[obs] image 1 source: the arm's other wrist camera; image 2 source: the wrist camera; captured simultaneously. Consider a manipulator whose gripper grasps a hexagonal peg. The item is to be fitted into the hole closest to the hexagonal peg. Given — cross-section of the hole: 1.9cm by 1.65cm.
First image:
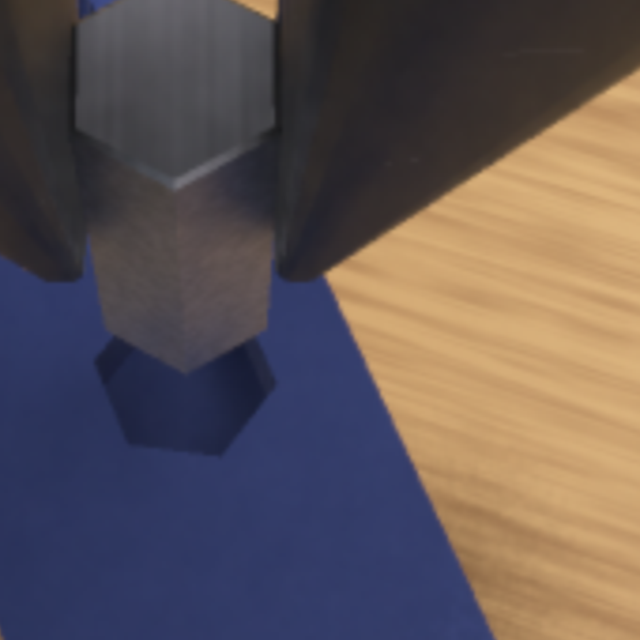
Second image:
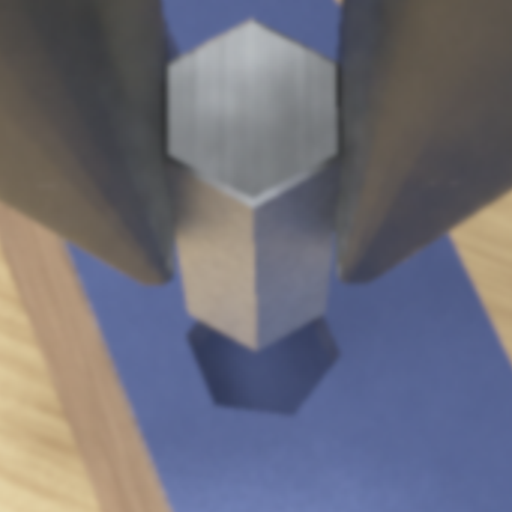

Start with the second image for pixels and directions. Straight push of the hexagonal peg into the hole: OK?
No. Roll the hexagonal peg 22 degrees counterclockwise, as seen from its rear end. Then guide it straight in.
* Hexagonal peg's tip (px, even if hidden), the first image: (185,286)
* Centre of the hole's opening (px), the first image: (185,372)
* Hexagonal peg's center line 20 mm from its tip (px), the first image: (181,206)
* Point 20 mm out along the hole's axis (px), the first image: (181,313)
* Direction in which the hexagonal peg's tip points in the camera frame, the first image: [0.03, 0.36, 0.93]
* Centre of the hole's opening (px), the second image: (262,345)
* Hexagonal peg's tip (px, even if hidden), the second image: (256,276)
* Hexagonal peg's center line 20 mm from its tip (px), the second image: (255,213)
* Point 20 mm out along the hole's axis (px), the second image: (262,298)
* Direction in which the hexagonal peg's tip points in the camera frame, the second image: [0.02, 0.34, 0.94]
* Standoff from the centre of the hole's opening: 28 mm
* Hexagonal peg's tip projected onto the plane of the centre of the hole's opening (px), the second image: (258,344)
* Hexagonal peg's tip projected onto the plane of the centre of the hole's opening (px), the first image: (190,372)
